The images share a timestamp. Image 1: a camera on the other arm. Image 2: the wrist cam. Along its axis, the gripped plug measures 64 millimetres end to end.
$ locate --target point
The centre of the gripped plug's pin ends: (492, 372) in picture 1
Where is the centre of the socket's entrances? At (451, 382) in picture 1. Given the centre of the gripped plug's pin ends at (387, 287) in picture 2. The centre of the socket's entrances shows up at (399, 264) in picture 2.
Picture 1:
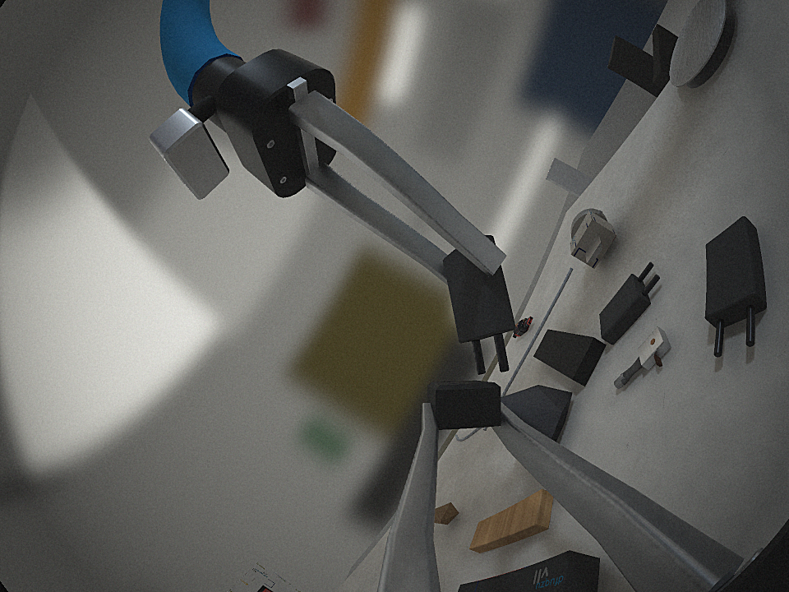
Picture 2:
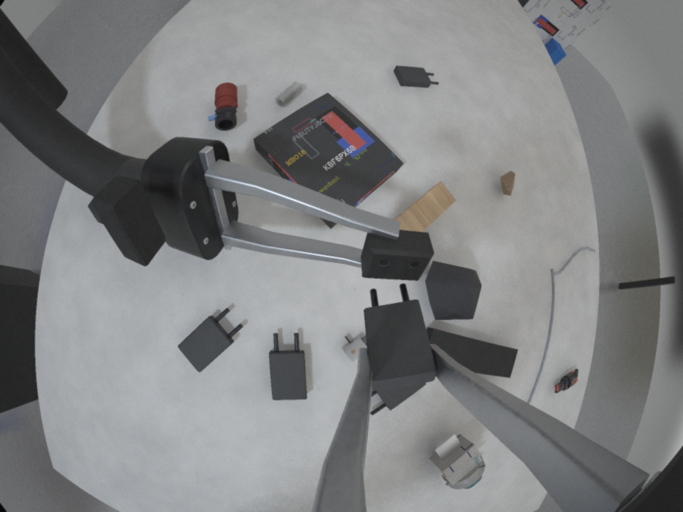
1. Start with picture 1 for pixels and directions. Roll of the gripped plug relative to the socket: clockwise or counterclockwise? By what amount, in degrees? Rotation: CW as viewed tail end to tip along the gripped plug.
counterclockwise, 19°
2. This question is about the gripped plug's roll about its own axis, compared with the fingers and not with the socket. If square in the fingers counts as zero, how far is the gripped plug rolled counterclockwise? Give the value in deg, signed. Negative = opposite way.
12
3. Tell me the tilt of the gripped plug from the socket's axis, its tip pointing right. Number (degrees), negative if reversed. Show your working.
Tip at (492, 372)
50 mm back along its center line: (472, 273)
If it were straight, that would be at (487, 272)
The difference has a component of 15.0 px left
At about 1.97 px/mm, that's 15.0 / 1.97 = 7.6 mm
Its tail end leans asin(7.6 / 50) = 9° that way, so its tip points right
Answer: 9
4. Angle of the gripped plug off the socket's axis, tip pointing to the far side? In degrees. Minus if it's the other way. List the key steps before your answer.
If it were straight, the gripped plug would be seen about 89° from end-on
It's seen about 86° from end-on
Its tail end leans 89 - 86 = 3° to the near side, so its tip points to the far side
Answer: 3
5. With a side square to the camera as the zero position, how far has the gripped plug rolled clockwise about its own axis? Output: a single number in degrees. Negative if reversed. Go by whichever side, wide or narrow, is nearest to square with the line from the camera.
-36
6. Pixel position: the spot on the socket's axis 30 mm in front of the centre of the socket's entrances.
(449, 320)
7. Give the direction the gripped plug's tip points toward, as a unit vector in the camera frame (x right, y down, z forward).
[0.16, 0.96, -0.24]
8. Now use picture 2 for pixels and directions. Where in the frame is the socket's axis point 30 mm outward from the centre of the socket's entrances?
(407, 309)
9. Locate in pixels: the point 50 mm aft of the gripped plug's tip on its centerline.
(400, 358)
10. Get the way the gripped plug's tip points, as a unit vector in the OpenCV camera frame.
[-0.03, -0.66, 0.75]
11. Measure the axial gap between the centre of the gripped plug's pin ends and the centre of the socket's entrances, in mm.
3.9 mm
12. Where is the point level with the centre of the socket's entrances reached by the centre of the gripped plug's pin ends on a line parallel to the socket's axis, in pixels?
(387, 282)
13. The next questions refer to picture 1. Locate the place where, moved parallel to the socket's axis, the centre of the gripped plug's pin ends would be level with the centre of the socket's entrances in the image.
(492, 381)
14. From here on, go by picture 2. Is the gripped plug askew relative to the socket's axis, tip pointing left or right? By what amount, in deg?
left, 3°
